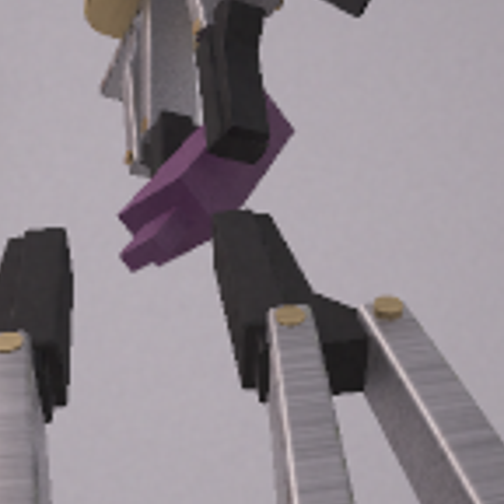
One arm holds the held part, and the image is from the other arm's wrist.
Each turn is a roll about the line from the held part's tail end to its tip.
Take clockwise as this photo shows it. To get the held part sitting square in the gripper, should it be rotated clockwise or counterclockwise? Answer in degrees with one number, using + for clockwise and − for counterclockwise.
-21
